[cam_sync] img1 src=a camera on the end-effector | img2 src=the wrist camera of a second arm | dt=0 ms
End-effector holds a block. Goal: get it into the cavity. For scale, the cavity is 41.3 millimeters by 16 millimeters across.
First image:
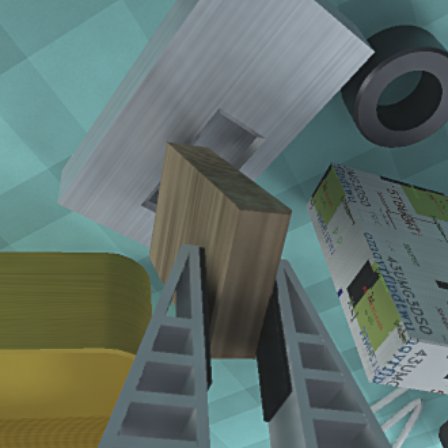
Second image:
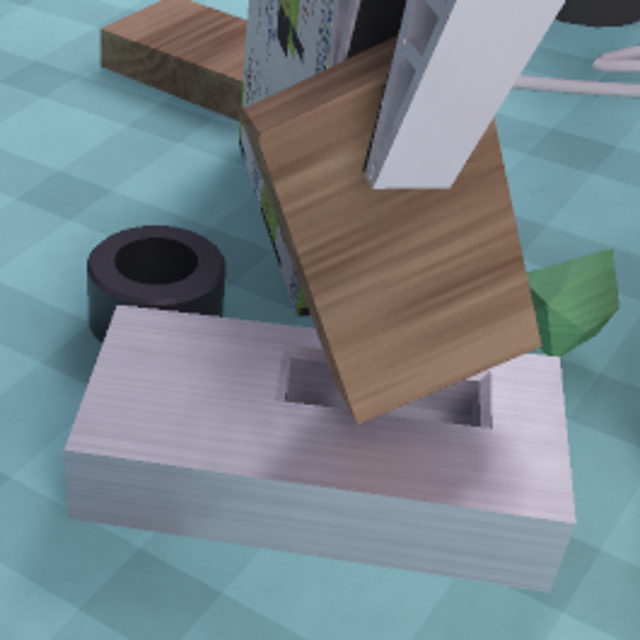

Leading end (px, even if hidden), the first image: [177, 202]
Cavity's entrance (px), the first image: [201, 173]
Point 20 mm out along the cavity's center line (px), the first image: [207, 209]
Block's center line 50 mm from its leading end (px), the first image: [222, 258]
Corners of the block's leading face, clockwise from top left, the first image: [168, 144], [204, 149], [185, 255], [151, 253]
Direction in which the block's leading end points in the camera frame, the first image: [-0.27, -0.41, 0.87]
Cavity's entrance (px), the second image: [383, 384]
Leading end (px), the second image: [436, 370]
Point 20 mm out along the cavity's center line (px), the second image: [398, 309]
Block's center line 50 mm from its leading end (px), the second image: [378, 166]
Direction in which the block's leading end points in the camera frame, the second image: [0.39, 0.70, 0.59]
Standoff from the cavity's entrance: 8.6 mm
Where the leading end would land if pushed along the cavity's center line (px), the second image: [428, 402]
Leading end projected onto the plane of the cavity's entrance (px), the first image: [175, 187]
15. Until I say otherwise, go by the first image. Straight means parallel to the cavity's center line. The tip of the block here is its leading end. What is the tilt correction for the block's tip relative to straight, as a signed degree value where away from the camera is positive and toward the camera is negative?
-18°
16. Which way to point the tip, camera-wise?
Toward the camera.
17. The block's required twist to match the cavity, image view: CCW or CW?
CW
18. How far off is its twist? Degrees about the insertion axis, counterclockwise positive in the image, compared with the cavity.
+23
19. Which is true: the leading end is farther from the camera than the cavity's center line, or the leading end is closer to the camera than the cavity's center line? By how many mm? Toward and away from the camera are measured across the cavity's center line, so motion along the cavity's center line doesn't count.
Farther, 4.5 mm
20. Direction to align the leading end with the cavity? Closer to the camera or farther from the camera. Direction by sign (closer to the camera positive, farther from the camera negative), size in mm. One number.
4.5
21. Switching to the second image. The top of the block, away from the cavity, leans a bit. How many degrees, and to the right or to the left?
21° to the left
